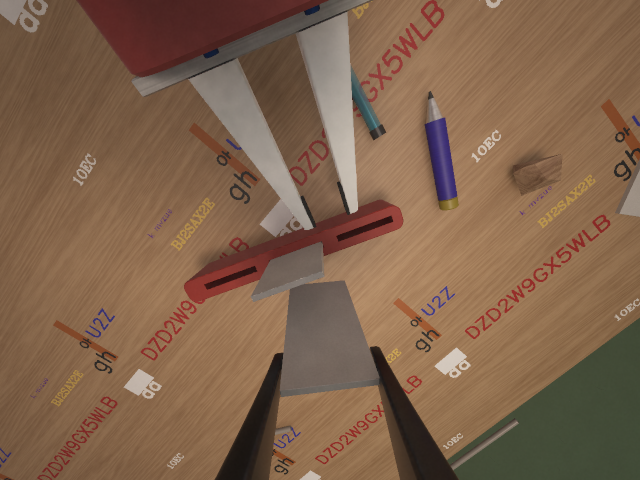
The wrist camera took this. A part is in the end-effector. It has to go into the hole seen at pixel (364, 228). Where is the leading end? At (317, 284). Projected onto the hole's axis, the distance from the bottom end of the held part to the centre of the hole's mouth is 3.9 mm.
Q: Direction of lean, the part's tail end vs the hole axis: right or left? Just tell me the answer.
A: right
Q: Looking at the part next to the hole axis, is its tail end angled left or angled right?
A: right
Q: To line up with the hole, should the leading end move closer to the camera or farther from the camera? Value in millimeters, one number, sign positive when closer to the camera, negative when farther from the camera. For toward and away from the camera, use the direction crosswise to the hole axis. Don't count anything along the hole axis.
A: 30.9
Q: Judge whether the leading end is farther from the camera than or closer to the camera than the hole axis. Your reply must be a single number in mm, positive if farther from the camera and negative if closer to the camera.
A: 30.9
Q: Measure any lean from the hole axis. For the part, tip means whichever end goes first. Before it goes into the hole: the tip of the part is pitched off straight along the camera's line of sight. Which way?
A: Toward the lens
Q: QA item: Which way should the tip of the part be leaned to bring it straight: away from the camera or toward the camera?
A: The tip should be leaned 2° away from the camera.
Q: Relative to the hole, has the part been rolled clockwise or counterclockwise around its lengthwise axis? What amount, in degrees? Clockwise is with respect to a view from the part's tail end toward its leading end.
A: 17° clockwise
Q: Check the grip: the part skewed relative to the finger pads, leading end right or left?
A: left
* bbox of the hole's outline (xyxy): [336, 215, 393, 241]
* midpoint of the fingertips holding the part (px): (327, 352)
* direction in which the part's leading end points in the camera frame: [-0.09, -0.30, 0.95]
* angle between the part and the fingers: 4°
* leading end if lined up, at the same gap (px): (365, 230)
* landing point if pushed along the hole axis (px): (317, 282)
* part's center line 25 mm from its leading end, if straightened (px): (317, 302)
